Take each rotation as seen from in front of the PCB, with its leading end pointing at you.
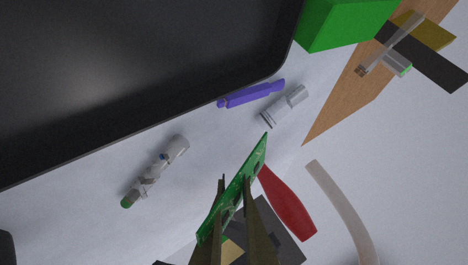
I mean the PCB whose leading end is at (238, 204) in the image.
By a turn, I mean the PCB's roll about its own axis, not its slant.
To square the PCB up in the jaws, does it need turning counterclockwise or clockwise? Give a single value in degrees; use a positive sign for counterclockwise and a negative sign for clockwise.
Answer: -28.7
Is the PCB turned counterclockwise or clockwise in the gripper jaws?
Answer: counterclockwise
